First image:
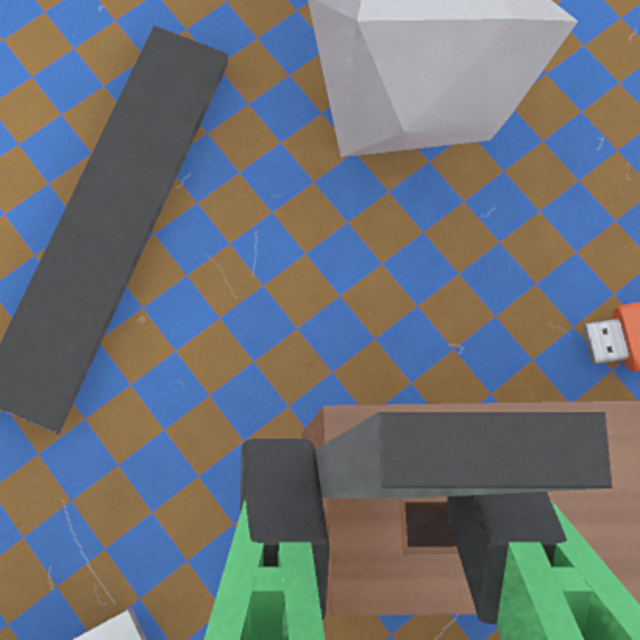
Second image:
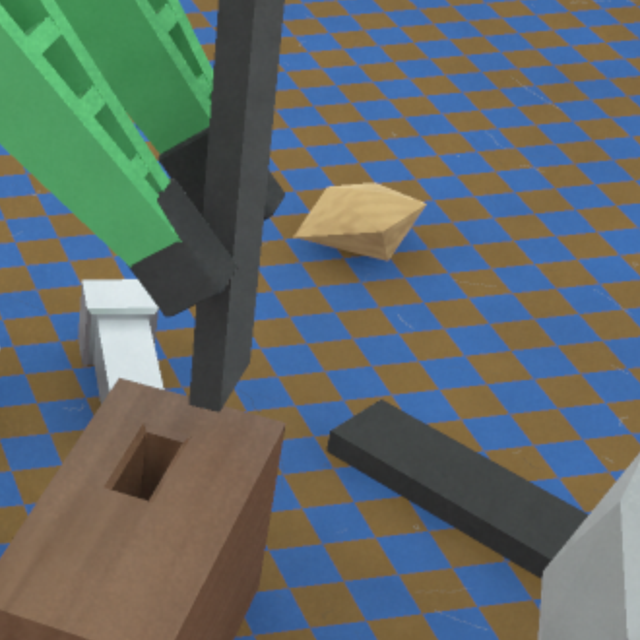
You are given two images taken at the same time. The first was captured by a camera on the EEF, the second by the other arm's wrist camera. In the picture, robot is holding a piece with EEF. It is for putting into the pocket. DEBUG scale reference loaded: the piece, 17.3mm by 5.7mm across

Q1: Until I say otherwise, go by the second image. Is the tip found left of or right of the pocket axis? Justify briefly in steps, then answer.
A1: Tip at x=219, y=384, pocket at x=148, y=461
Gap along the axis ≈ 7.2 mm
Pushed straight in, it lands at x=215, y=416
Its miss has a component of 61.6 px right
Scale that way ≈ 5.66 px/mm
Offset = 61.6 / 5.66 = 10.9 mm
Answer: right
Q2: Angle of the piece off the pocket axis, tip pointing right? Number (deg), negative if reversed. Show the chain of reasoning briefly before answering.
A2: Tip at x=219, y=384
50 mm back along its center line: x=241, y=134
If it were straight, that would be at x=253, y=138
The difference has a component of 12.3 px left
At about 6.23 px/mm, that's 12.3 / 6.23 = 2.0 mm
Its rear end leans asin(2.0 / 50) = 2° that way, so its tip points right
Answer: 2
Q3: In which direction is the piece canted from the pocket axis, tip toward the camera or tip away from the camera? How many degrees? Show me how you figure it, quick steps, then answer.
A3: If it were straight, the piece would be seen about 54° from end-on
It's seen about 56° from end-on
Its rear end leans 56 - 54 = 2° away from the camera, so its tip points toward the camera
Answer: toward, 2°
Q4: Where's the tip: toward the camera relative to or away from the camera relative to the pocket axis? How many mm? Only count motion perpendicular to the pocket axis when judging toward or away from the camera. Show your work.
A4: The second image: tip at x=219, y=384, pocket at x=148, y=461
The first image: tip at x=355, y=478, pocket at x=466, y=523
Let g be the gap along the axis, d the offset away from the second image's camera, and s the offset to the right in the second image
s ≈ 10.9 mm
In the second image it looks 15.3 mm out along the axis: 0.78 g + 0.62 d - 0.01 s = 15.3
In the first image it looks -15.0 mm out along the axis: 0.23 g - 0.96 d - 0.13 s = -15.0
Solving: g = 7.1 mm, d = 15.9 mm
Answer: away, 15.9 mm
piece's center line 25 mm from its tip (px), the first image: x=378, y=473
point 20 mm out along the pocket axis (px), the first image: x=499, y=518
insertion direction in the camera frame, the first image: [0.00, 0.30, 0.95]
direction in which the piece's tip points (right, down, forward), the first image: [0.01, 0.25, 0.97]
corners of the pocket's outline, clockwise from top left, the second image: x=147, y=427, x=183, y=437, x=148, y=497, x=111, y=485
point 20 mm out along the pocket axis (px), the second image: x=157, y=370
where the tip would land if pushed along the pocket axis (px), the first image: x=349, y=481
